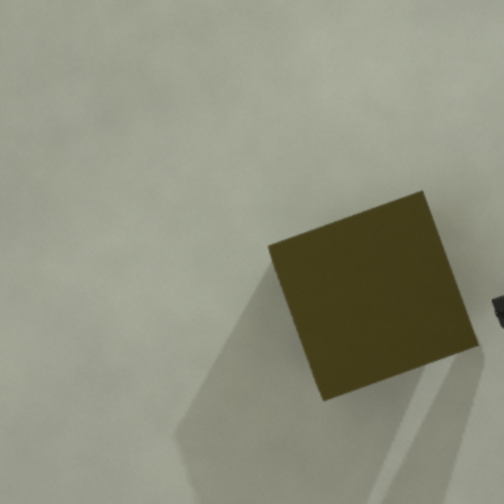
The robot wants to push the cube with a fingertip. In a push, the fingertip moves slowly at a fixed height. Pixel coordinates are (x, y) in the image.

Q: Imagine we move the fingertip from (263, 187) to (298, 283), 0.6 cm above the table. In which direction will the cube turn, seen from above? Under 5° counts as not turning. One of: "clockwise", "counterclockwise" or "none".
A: counterclockwise
